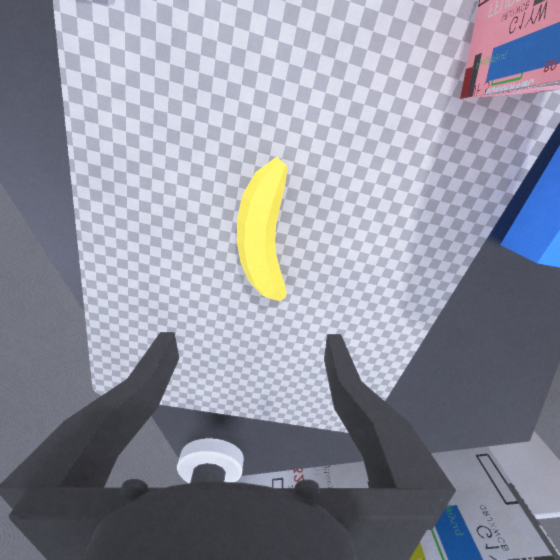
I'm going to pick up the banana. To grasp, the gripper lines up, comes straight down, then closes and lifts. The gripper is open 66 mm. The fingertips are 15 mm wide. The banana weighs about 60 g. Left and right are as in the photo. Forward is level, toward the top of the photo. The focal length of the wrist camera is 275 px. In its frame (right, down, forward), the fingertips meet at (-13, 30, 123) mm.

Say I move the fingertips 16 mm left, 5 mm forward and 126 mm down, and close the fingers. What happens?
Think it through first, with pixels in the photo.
Open fingertips: (205, 239) and (284, 240)
Their height above the table: 11 mm
Way in: clear.
The fingers overlap it by 16 mm from their tips.
Width at the pads: 32 mm
Once gripped, the pads press on it head-on.
Weight: about 60 g
Center of mass: (261, 240), 5 mm horizontally from the middle of where it's gripped
The pads can hold that.
Answer: It's held firmly, and lifts cleanly.

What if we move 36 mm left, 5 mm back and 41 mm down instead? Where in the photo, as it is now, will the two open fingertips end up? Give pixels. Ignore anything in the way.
(139, 304) and (253, 305)

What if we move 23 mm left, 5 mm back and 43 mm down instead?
(163, 303) and (275, 304)

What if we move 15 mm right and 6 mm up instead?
(209, 354) and (363, 356)
